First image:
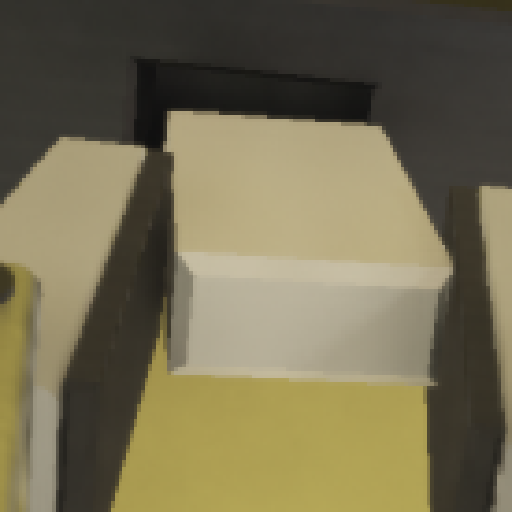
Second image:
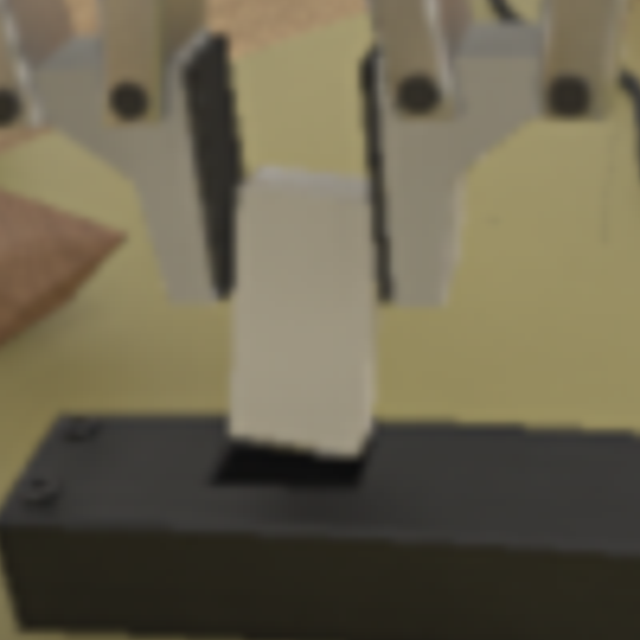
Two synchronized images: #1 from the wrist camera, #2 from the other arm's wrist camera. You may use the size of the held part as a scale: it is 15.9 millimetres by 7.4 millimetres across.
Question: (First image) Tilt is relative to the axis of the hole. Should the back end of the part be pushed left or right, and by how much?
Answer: Left, 7°
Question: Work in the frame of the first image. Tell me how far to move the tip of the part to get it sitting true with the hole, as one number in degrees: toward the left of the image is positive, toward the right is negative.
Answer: -7°
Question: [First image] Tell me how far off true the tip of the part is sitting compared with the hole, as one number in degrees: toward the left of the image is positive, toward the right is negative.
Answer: 7°
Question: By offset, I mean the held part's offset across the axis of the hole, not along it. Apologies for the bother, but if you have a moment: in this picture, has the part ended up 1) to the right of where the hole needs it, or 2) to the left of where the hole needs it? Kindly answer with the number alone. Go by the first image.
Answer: 1
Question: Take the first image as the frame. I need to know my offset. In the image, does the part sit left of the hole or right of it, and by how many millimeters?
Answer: Right of it, 2 mm
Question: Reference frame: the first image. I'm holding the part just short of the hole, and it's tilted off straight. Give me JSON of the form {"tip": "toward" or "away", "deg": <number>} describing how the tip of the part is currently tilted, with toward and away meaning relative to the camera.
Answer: {"tip": "away", "deg": 8}
